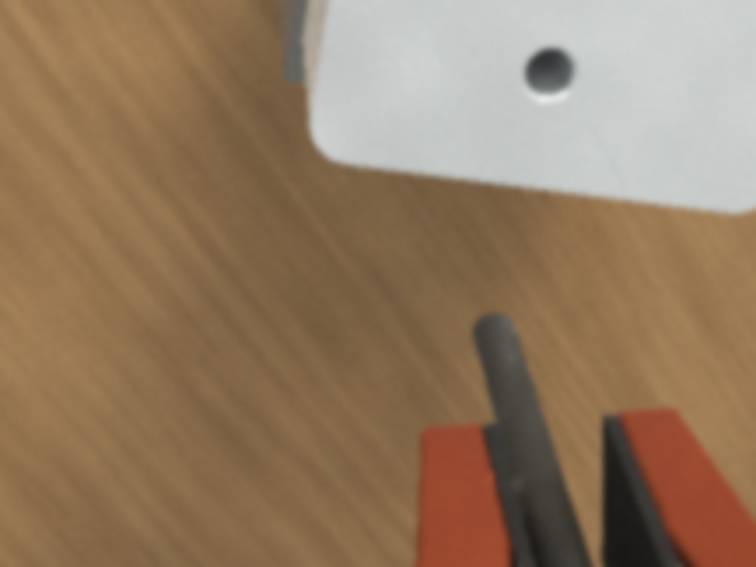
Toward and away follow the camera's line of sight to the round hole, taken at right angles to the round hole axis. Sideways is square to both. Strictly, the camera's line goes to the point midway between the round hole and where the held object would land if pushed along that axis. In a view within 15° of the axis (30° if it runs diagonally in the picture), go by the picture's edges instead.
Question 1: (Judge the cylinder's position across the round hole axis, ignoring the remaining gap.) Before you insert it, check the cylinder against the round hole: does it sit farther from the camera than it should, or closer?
Farther

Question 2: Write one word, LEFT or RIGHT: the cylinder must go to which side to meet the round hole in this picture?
RIGHT
